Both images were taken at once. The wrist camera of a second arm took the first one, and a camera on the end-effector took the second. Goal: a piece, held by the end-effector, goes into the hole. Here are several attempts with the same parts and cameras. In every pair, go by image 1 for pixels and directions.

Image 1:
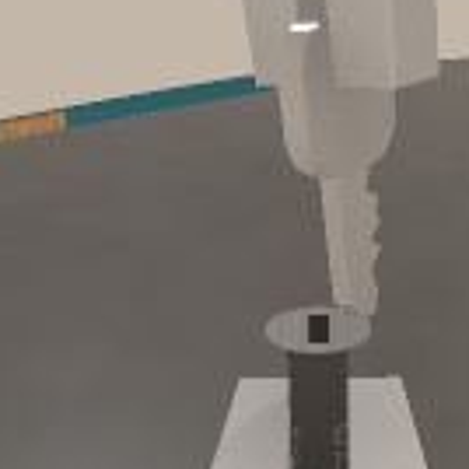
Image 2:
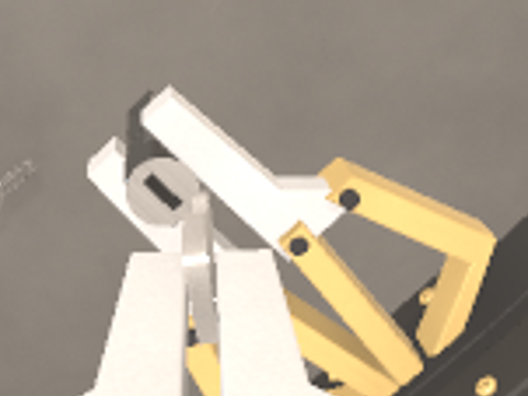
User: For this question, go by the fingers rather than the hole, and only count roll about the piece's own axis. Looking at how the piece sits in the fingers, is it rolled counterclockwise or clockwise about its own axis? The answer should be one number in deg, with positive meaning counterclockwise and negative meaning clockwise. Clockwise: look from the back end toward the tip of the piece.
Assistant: 7
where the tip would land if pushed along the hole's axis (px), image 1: (362, 343)
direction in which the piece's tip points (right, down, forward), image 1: [0.11, 0.96, 0.25]

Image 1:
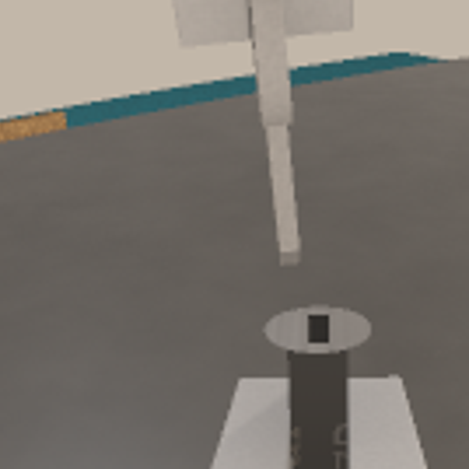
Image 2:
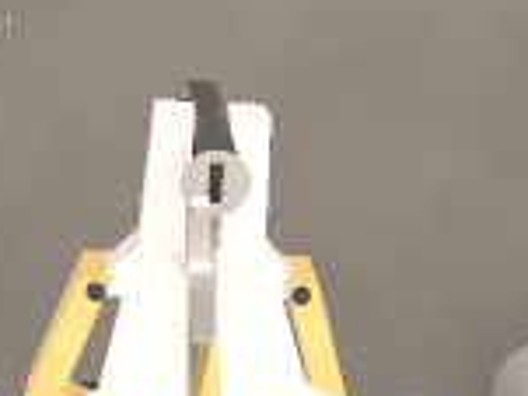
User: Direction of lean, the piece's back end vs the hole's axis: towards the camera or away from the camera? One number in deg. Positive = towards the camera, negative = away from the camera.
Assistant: 2
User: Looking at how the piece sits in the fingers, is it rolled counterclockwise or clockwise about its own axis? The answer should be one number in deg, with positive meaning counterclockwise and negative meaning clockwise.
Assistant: 1
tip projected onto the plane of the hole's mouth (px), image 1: (291, 324)
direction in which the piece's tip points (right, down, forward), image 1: [0.08, 0.96, 0.28]

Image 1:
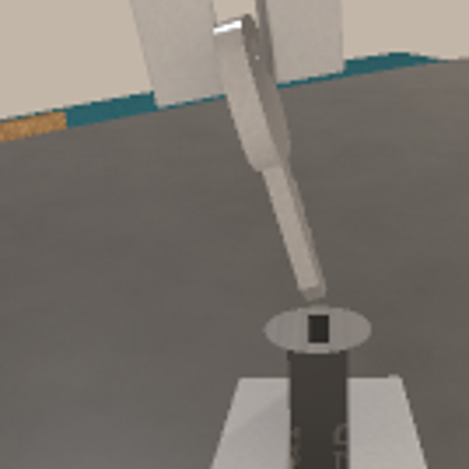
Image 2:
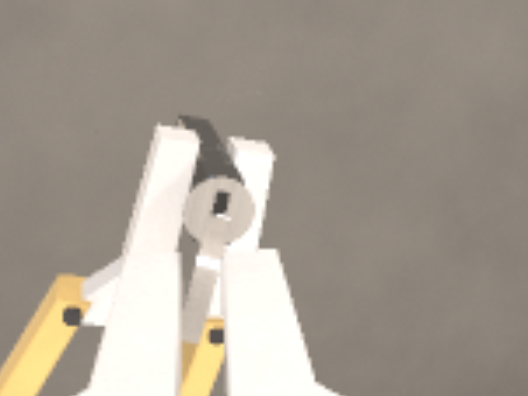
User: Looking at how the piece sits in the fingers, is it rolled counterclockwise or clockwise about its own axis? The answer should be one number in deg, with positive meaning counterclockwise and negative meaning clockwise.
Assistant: -15
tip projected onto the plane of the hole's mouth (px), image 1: (317, 328)
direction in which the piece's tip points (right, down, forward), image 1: [0.27, 0.93, 0.25]

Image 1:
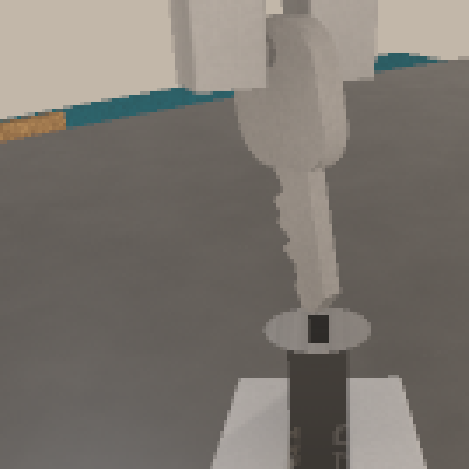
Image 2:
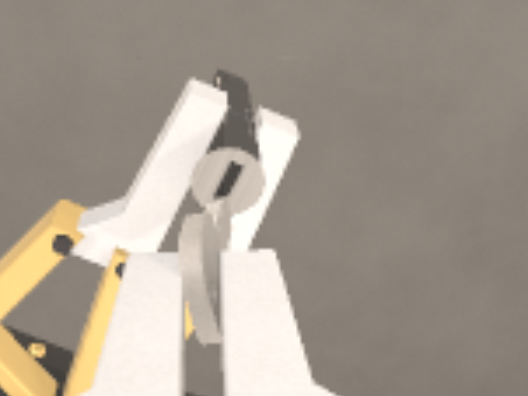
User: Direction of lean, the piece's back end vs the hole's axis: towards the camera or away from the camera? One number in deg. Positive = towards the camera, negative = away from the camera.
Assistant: 0
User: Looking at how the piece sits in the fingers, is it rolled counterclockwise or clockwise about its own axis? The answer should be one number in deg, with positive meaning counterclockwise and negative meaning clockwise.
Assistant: 12
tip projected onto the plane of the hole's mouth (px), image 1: (316, 337)
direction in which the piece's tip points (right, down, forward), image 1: [0.13, 0.96, 0.26]

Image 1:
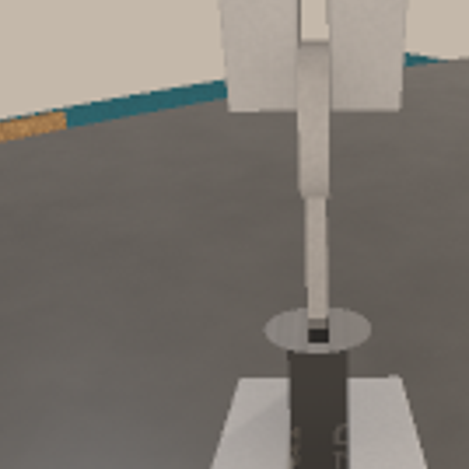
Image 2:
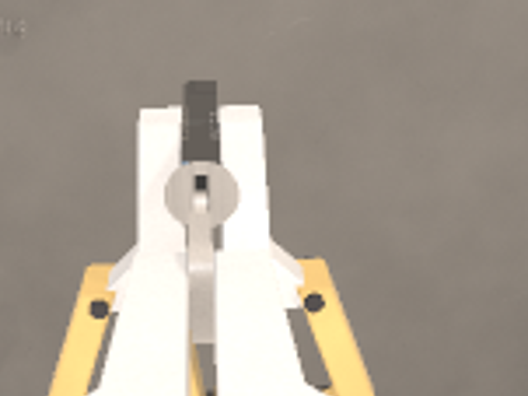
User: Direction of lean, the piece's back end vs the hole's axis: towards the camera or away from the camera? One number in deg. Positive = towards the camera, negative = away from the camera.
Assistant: 0
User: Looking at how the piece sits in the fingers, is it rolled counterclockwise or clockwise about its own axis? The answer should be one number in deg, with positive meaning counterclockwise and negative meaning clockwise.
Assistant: 0
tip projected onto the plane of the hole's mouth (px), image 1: (318, 328)
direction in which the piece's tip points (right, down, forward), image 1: [0.01, 0.97, 0.26]
